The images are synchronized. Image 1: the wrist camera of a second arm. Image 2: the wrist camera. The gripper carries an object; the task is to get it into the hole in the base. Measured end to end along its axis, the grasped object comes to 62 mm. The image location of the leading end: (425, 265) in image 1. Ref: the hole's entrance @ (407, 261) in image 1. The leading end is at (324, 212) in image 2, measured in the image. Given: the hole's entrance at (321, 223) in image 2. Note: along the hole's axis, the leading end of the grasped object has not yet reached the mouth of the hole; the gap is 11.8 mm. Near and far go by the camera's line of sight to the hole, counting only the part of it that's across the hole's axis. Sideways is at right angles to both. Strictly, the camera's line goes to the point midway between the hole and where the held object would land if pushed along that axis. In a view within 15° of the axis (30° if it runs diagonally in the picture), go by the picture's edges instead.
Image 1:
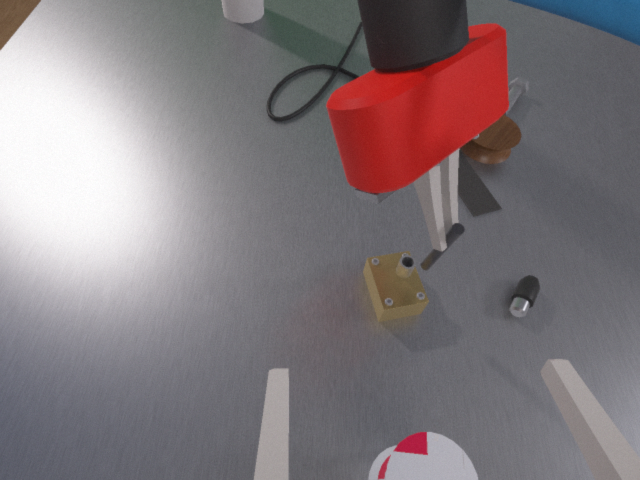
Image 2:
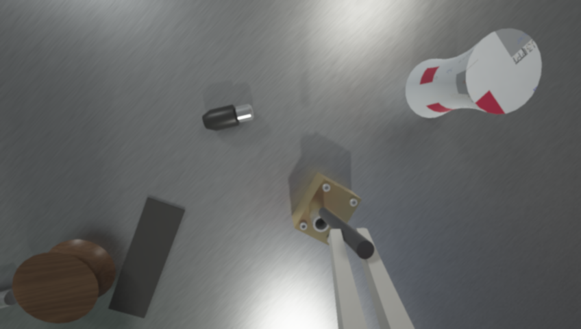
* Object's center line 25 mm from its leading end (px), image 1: (437, 252)
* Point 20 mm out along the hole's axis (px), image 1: (414, 248)
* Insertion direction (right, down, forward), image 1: [-0.05, 0.54, 0.84]
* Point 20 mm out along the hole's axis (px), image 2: (327, 236)
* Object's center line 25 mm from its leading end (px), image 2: (336, 223)
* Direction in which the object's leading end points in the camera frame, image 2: [-0.14, -0.02, 0.99]
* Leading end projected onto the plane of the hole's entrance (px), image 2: (320, 206)
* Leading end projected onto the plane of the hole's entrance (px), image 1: (421, 272)

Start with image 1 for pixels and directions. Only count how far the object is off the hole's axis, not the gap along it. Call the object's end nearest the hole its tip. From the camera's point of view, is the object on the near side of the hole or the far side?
The near side.

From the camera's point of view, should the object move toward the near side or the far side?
Toward the far side.

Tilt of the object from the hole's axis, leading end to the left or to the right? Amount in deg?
6° left

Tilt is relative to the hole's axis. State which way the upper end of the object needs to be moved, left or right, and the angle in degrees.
Left, 6 degrees

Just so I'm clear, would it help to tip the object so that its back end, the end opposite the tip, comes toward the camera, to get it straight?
No
